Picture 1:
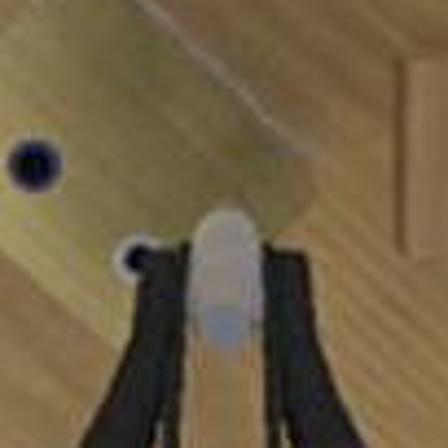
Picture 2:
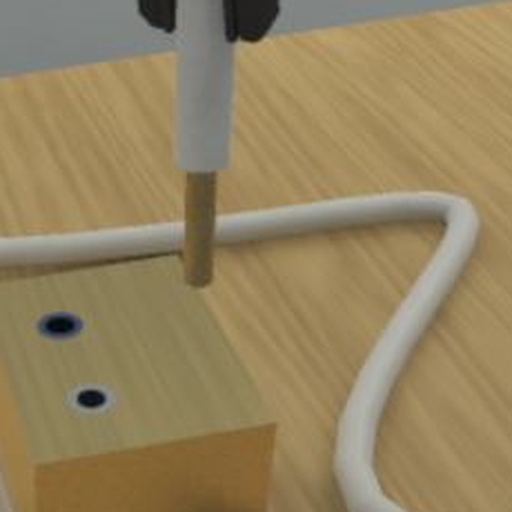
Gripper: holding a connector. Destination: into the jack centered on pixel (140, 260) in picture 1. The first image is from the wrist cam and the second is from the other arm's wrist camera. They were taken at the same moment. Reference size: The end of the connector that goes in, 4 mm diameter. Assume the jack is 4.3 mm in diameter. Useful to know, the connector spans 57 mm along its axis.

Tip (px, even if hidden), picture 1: [226, 212]
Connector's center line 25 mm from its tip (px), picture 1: [225, 252]
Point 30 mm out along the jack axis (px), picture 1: [137, 322]
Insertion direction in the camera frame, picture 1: [-0.12, -0.17, 0.98]
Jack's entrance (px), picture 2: [91, 399]
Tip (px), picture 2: [197, 283]
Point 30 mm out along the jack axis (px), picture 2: [90, 217]
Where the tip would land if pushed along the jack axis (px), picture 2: [191, 385]
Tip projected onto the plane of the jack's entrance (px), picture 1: [220, 185]
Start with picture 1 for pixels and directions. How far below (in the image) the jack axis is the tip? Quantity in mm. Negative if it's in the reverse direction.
-10.0
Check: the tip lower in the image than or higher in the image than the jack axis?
Higher
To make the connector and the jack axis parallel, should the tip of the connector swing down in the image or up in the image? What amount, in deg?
2 deg up
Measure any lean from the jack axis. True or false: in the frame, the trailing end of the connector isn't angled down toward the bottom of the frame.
True
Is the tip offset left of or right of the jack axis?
Right
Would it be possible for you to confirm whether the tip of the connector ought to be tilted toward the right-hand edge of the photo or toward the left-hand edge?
It ought to be tilted toward the left-hand edge.
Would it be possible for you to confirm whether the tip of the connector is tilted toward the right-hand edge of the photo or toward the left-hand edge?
It is tilted toward the right-hand edge.
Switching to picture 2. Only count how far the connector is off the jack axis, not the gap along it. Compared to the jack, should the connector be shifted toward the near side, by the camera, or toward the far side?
Toward the near side, 3.7 mm.
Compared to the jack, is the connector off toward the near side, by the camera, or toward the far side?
Toward the far side, 3.7 mm.
